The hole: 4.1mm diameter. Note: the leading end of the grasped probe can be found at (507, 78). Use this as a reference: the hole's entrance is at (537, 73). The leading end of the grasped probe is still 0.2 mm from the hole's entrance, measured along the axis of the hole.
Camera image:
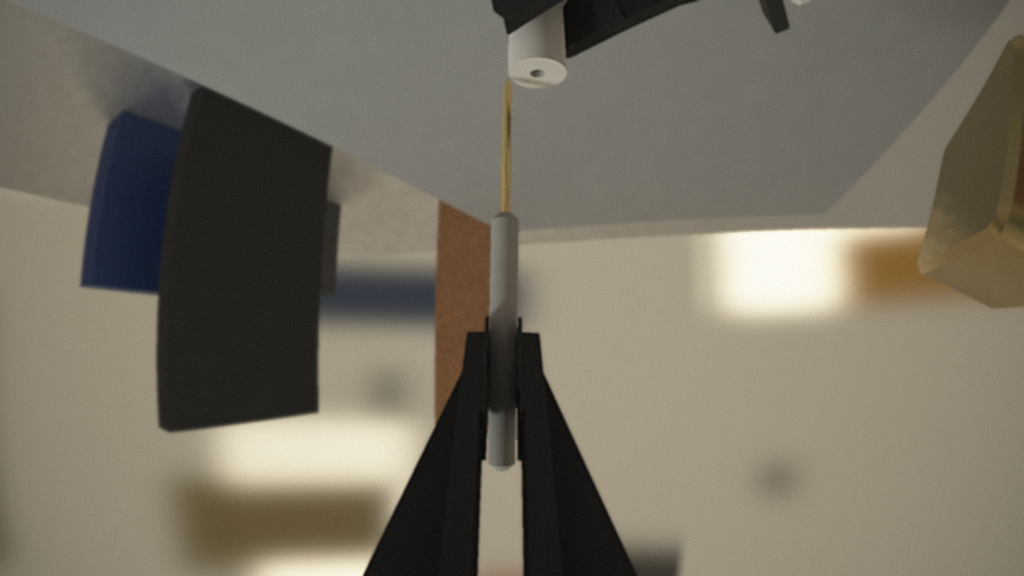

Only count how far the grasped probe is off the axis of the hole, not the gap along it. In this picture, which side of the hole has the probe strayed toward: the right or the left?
It has strayed toward the left.
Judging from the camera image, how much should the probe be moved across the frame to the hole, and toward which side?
7.9 mm toward the right
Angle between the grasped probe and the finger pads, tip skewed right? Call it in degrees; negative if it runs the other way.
0
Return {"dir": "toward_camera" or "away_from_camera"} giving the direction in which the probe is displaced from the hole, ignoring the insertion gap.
{"dir": "away_from_camera"}
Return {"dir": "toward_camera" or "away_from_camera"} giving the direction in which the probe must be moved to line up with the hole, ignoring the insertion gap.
{"dir": "toward_camera"}
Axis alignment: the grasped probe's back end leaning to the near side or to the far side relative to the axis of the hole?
Far side
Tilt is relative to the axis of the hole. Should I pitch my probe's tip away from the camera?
Yes.
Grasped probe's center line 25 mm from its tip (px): (506, 163)
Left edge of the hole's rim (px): (529, 73)
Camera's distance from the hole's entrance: 12.6 cm
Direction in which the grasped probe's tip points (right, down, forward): [0.01, -1.00, 0.07]
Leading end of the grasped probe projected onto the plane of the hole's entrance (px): (507, 77)
